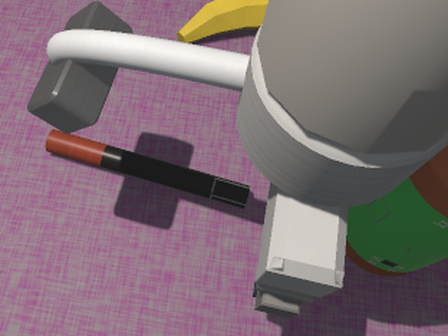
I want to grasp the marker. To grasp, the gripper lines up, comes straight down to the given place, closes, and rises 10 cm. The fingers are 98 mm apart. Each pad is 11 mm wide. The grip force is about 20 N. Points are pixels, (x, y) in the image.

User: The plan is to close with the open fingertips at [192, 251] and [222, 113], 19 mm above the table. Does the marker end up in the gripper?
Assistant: No.
